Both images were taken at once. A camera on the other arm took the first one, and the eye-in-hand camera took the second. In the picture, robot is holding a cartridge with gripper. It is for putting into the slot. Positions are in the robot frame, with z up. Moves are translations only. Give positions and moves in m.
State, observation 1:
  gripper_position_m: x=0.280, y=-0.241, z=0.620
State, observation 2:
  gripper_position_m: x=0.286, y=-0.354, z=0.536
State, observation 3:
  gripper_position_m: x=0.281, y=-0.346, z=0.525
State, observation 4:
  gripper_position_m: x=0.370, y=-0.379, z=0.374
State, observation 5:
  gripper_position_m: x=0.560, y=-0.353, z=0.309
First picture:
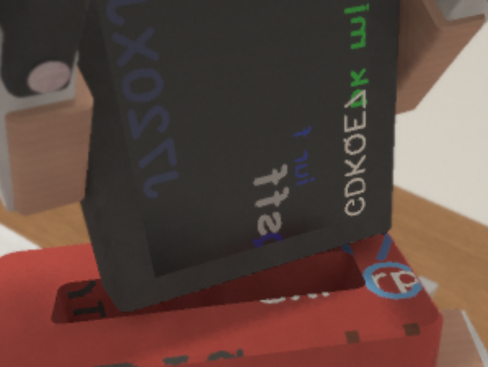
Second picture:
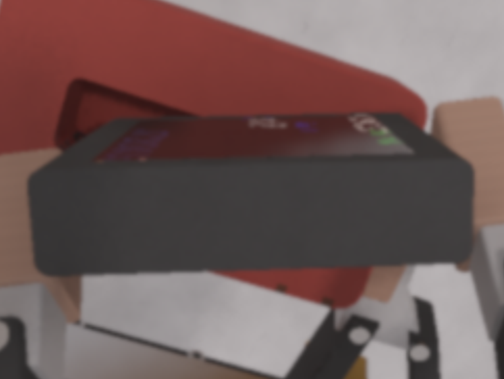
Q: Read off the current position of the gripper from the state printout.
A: x=0.560, y=-0.353, z=0.309
